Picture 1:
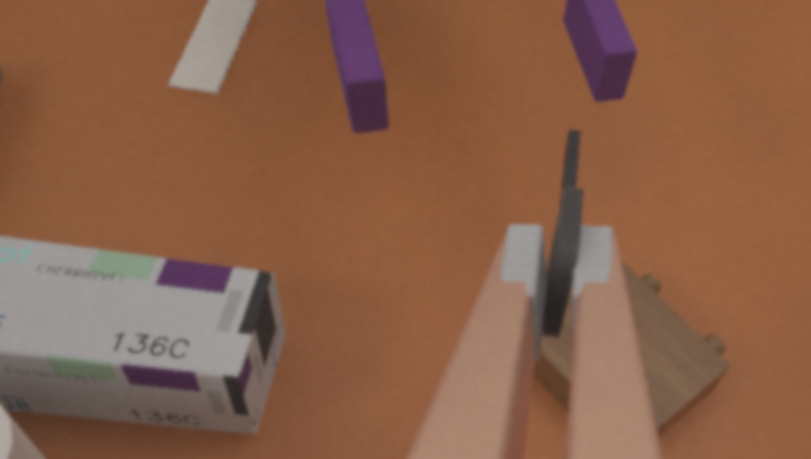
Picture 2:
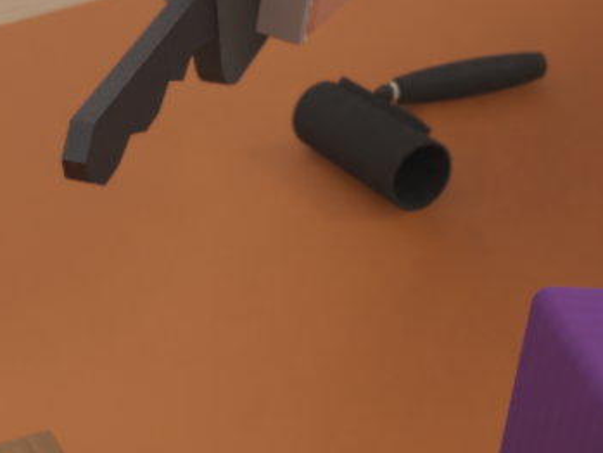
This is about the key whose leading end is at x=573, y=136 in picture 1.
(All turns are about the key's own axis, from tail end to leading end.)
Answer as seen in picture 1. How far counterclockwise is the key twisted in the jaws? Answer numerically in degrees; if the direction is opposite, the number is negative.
-12
